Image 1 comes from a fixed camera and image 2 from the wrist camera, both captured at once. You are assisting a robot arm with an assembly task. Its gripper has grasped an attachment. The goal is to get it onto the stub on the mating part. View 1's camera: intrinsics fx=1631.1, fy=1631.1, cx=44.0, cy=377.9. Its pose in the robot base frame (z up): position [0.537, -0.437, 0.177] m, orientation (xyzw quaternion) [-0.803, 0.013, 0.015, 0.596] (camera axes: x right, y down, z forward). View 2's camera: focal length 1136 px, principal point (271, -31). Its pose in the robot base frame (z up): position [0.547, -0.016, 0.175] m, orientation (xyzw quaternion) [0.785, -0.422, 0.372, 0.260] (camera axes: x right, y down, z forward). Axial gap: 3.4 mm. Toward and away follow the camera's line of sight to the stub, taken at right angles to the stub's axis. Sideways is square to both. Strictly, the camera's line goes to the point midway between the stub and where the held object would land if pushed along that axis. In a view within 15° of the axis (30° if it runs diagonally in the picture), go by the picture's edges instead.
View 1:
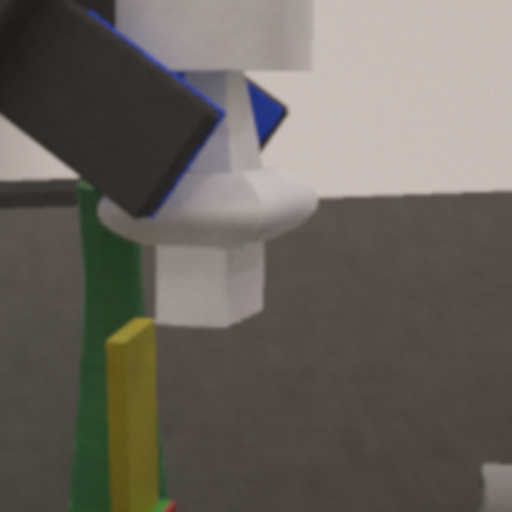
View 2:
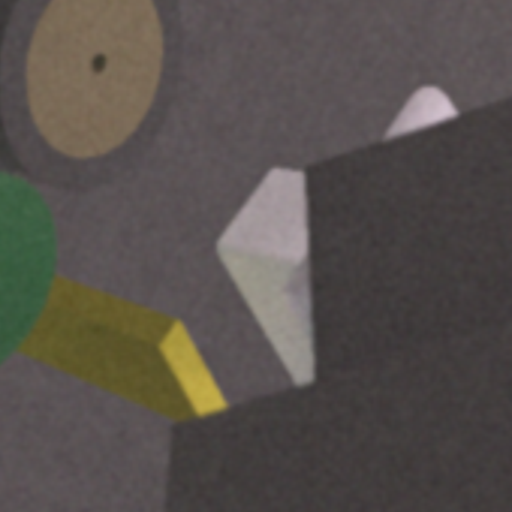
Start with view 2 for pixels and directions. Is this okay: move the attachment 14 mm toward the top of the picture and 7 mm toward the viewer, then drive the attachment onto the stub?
Not yet. That move goes the wrong way. Swing the attachment's tail end 3 degrees toward the bottom of the picture and 7 degrees away from the viewer, pivoting on its leading end. Move the attachment 14 mm toward the bottom of the picture and 7 mm toward the viewer. Then slide it straight on.
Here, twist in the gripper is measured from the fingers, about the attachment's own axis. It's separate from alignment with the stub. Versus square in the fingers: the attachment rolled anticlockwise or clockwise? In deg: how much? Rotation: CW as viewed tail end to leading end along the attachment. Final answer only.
Clockwise, 1 degree
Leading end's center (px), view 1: (210, 317)
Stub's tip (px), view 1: (130, 330)
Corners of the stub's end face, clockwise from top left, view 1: (106, 341), (136, 317), (154, 319), (125, 342)
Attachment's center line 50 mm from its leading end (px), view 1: (215, 48)
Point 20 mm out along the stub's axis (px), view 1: (128, 228)
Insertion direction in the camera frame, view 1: [0.04, 0.96, 0.29]
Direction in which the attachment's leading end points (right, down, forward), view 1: [0.00, 0.98, 0.17]
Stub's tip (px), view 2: (195, 379)
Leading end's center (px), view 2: (287, 282)
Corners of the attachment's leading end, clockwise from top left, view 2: (273, 164), (353, 312), (302, 395), (212, 246)
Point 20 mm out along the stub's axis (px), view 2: (337, 436)
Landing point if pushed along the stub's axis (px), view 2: (265, 275)
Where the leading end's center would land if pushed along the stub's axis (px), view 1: (210, 335)
